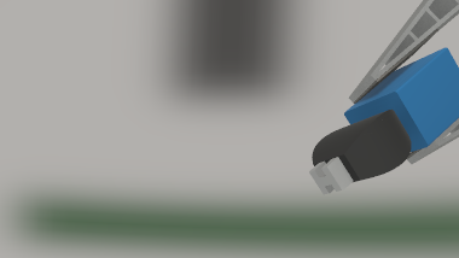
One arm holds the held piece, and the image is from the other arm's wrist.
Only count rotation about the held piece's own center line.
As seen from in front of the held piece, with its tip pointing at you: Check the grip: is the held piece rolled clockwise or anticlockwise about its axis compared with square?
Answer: clockwise

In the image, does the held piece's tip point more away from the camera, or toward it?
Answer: toward

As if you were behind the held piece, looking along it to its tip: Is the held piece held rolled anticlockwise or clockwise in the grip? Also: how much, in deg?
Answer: anticlockwise, 16°

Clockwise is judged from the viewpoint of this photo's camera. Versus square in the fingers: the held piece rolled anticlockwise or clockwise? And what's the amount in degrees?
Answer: clockwise, 16°

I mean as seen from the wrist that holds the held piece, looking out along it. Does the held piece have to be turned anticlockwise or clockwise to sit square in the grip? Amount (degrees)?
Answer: clockwise, 16°
